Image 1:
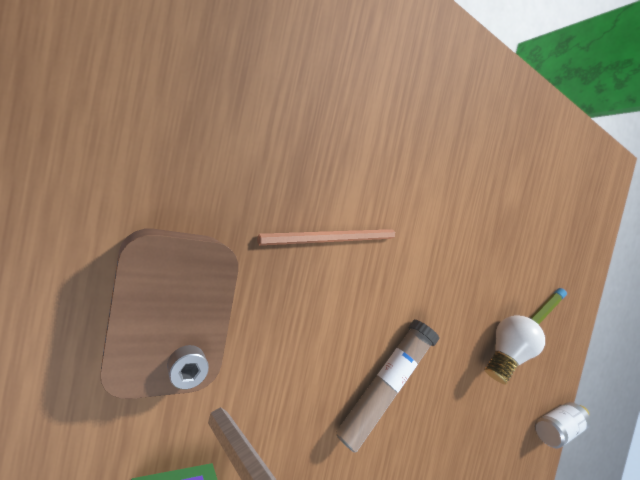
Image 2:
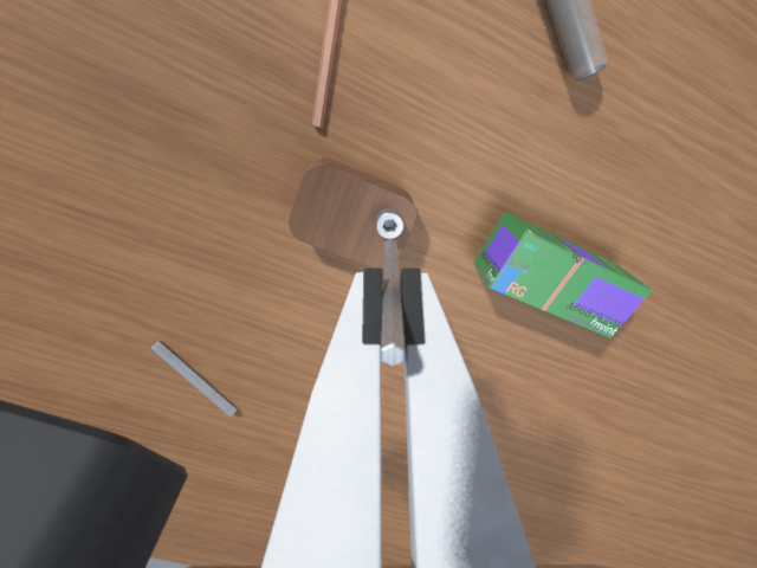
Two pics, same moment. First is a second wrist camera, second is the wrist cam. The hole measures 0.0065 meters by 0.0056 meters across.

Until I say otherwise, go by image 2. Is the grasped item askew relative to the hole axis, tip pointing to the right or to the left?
right

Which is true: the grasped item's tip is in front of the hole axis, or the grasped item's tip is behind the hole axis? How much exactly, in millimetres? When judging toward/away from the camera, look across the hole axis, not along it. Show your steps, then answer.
Image 2: tip at (390, 245), hole at (390, 226)
Image 1: tip at (217, 416), hole at (189, 372)
Let g be the gap along the axis, d the offset away from image 2's camera, and s the offset to the right in image 2
s ≈ -1.0 mm
In image 2 it looks 7.4 mm out along the axis: 0.34 g + 0.94 d + 0.01 s = 7.4
In image 1 it looks 14.1 mm out along the axis: 0.5 g + 0.11 d + 0.86 s = 14.1
Solving: g = 30.6 mm, d = -3.2 mm
So: 3.2 mm in front

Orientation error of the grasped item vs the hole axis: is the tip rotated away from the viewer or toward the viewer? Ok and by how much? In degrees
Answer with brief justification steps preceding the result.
Tip at (390, 245)
50 mm back along its center line: (391, 293)
If it were straight, that would be at (400, 309)
The difference has a component of 16.9 px toward the viewer
At about 2.99 px/mm, that's 16.9 / 2.99 = 5.7 mm
Its back end leans asin(5.7 / 50) = 7° that way, so its tip points away from the viewer
So: 7° away

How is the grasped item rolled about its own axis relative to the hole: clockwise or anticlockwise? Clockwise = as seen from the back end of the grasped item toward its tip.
anticlockwise
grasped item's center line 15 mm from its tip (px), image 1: (237, 447)
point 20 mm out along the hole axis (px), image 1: (200, 404)
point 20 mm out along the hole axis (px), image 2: (392, 241)
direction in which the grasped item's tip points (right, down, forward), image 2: [0.02, -0.37, 0.93]
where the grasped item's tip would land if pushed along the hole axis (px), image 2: (386, 220)
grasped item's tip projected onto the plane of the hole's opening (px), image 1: (196, 365)

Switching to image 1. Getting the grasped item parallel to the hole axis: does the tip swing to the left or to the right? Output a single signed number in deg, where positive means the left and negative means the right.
-6

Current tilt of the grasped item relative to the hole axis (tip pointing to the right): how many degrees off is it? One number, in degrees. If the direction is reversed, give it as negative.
-6

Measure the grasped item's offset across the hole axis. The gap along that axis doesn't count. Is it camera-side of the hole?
Yes.
